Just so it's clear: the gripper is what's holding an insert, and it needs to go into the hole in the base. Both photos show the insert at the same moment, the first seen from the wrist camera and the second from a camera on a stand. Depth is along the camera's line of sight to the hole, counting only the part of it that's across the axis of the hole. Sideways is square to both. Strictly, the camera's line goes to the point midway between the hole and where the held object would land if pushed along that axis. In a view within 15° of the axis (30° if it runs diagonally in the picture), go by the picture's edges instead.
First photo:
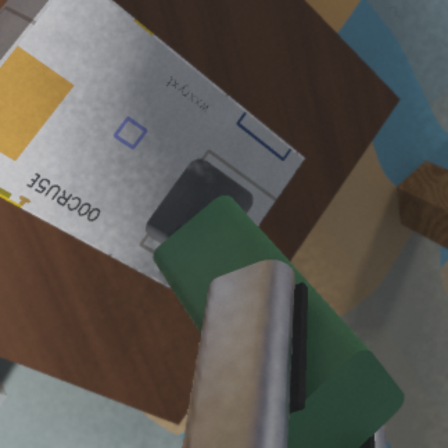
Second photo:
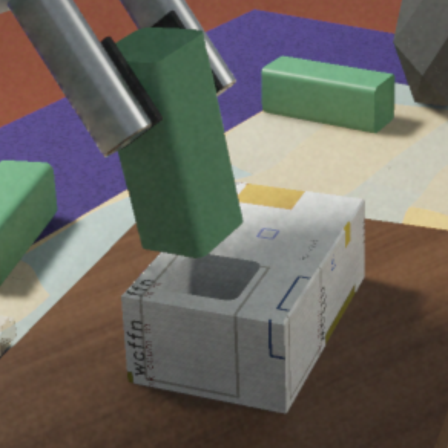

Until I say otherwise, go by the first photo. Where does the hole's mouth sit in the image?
(201, 213)
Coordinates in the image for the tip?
(212, 250)
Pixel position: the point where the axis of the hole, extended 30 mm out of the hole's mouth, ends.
(264, 262)
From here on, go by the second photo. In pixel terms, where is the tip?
(192, 233)
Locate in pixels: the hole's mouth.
(211, 275)
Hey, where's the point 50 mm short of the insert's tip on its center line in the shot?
(152, 60)
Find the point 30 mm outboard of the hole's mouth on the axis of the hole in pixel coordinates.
(207, 174)
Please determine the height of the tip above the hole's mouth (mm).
12.1 mm
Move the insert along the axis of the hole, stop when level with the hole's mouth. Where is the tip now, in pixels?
(194, 272)
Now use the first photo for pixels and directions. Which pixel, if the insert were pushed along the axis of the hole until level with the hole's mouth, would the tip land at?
(189, 231)
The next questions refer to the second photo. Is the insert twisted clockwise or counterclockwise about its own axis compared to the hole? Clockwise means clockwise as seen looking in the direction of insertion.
clockwise
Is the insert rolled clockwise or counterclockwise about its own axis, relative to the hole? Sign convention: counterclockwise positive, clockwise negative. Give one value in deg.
-13
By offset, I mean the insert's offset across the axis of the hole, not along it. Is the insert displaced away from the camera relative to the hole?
Yes
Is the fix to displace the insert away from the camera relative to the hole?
No
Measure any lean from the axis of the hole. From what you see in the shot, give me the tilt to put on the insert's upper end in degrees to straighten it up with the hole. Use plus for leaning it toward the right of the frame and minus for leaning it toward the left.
9°
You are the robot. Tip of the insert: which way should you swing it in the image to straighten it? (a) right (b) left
b
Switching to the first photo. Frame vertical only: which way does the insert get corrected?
Toward the top
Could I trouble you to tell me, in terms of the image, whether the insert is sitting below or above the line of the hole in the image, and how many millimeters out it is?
Below, 4.9 mm
